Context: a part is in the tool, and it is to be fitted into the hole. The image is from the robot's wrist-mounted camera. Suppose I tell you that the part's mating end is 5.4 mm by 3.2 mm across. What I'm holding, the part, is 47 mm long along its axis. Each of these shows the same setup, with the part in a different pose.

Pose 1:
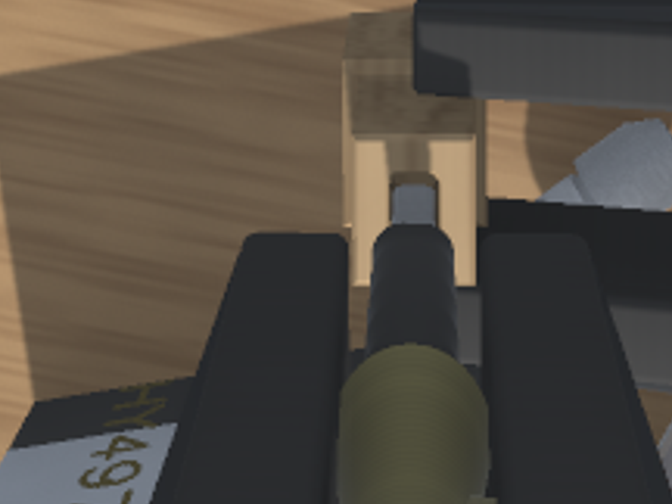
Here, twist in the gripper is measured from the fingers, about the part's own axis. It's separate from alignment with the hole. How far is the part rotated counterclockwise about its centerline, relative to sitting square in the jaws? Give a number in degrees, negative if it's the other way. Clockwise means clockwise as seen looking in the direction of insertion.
0
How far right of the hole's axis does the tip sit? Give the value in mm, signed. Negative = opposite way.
0.0
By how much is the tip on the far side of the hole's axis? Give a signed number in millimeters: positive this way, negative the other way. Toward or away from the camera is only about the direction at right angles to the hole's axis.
0.0
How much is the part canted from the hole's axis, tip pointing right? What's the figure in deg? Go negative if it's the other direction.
0
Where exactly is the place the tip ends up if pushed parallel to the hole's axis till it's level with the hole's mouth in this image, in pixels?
(414, 211)
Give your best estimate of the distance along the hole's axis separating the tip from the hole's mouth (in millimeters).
1.1 mm

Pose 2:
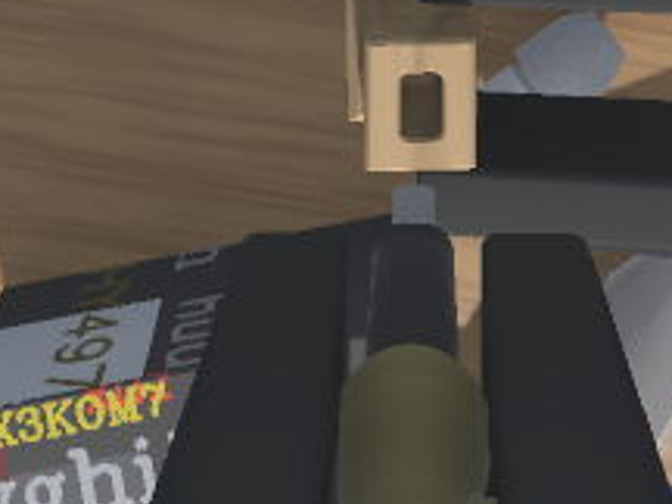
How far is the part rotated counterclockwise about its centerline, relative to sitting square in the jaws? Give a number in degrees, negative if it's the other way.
0
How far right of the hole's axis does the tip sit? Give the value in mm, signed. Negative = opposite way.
-1.8
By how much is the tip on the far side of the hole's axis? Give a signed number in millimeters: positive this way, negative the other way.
2.3
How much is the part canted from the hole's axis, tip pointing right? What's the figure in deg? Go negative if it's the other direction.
3
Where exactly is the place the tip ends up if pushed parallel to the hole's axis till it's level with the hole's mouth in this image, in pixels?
(405, 134)
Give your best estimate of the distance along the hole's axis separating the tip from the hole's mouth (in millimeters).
14.0 mm

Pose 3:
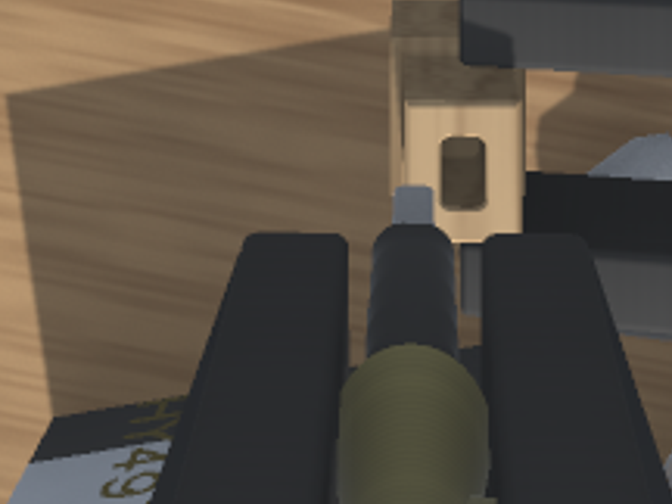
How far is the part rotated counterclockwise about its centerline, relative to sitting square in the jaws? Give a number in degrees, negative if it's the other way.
0
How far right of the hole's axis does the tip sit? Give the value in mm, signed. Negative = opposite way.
-4.2
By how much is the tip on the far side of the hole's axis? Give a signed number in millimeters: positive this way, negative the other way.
-0.4
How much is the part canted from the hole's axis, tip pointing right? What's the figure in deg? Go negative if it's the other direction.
0
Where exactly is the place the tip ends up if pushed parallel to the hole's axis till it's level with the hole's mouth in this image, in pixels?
(414, 170)
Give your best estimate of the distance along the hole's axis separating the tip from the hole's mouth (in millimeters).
9.4 mm

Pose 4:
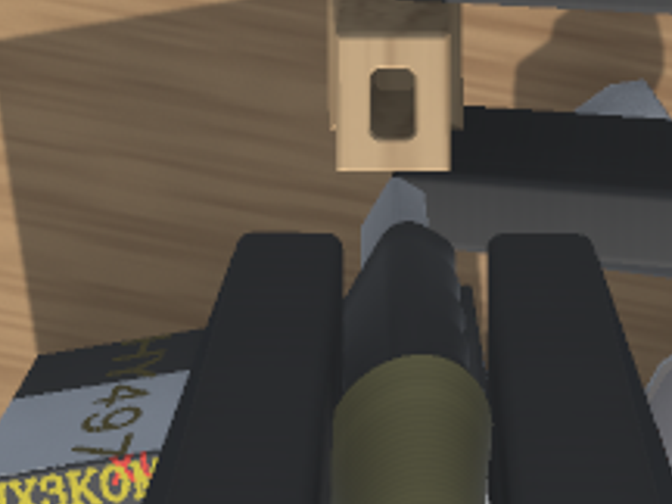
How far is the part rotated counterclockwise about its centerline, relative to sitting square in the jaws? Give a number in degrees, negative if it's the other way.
-31
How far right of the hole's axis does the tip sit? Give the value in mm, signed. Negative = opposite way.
0.4
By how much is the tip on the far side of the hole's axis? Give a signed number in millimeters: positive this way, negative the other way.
4.4
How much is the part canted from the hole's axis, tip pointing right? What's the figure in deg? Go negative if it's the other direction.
-3
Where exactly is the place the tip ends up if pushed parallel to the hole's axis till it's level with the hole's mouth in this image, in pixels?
(395, 154)
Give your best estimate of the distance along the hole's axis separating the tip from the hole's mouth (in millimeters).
10.8 mm

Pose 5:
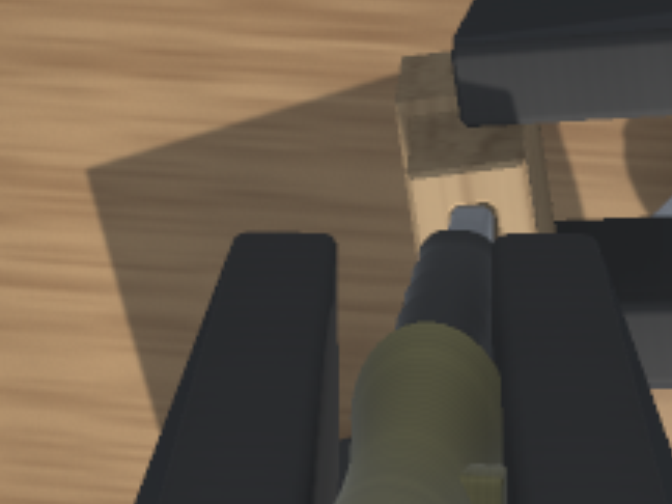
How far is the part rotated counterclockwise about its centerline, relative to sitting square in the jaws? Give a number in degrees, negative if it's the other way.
0
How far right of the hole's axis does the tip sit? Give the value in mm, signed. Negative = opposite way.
-0.3
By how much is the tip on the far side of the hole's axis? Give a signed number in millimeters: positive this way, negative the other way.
-2.1
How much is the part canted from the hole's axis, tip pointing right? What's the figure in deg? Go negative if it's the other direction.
5
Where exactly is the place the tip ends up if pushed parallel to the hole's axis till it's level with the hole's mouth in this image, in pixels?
(472, 216)
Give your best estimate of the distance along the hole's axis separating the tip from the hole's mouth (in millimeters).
4.4 mm

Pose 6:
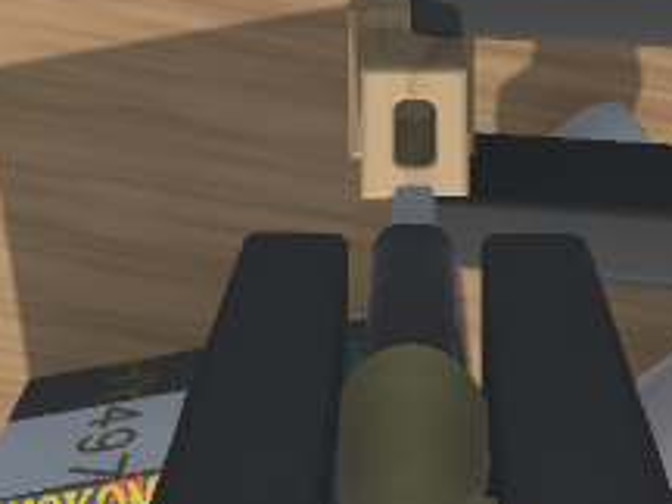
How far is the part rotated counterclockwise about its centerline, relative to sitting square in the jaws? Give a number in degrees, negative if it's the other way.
0
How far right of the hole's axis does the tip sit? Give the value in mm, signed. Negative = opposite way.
-0.4
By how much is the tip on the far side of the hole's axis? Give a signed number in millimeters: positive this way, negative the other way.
-1.1
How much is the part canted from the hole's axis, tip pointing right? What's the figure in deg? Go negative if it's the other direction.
2
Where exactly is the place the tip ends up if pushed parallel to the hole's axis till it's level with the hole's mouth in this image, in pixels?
(409, 121)
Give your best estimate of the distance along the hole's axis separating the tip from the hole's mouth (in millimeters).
19.8 mm

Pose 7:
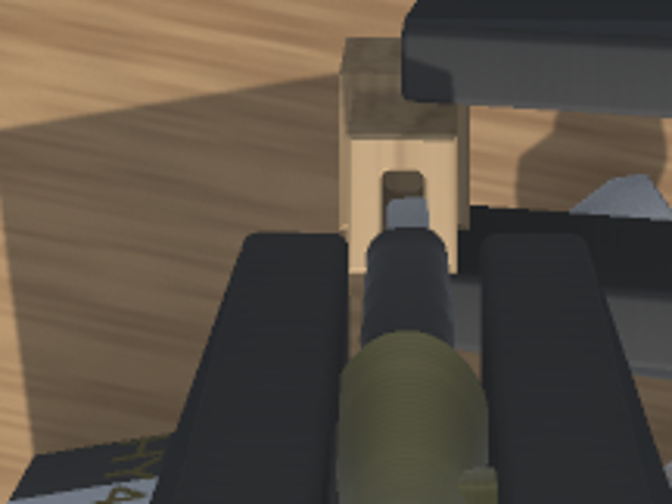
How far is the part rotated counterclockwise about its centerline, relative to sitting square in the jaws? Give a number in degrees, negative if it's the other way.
4
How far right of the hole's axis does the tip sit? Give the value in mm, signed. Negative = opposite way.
0.7
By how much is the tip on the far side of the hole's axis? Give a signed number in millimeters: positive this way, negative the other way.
-3.7
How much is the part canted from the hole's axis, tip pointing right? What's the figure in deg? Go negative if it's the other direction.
0
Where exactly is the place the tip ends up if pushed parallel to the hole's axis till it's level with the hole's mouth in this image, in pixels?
(411, 163)
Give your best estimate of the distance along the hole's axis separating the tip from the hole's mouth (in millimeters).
14.5 mm
